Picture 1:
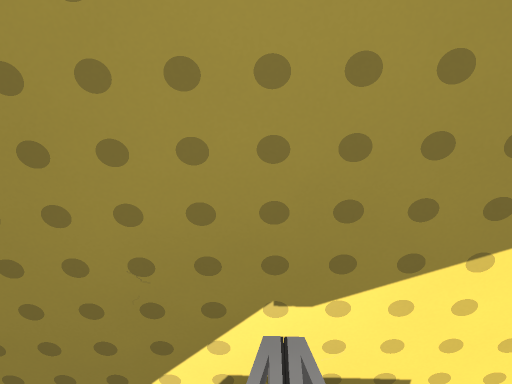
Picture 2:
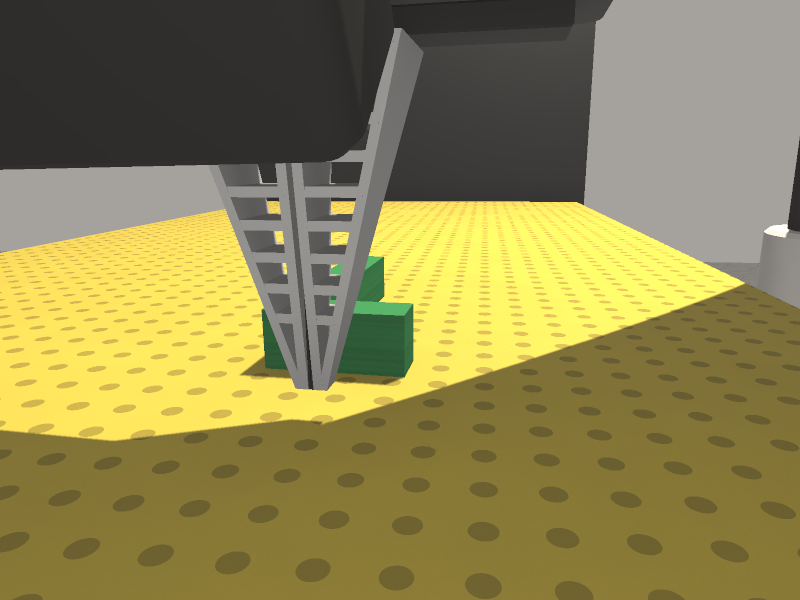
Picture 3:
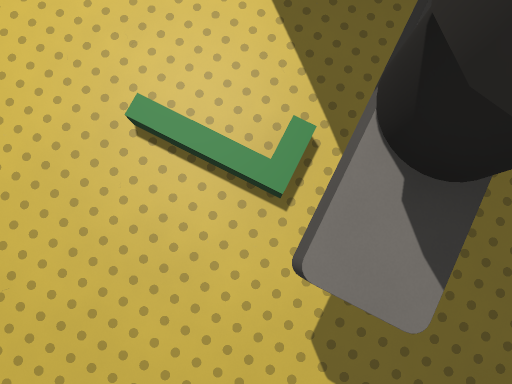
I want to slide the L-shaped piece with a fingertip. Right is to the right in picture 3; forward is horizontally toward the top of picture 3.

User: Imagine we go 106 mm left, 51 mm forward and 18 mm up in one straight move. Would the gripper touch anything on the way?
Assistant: Yes
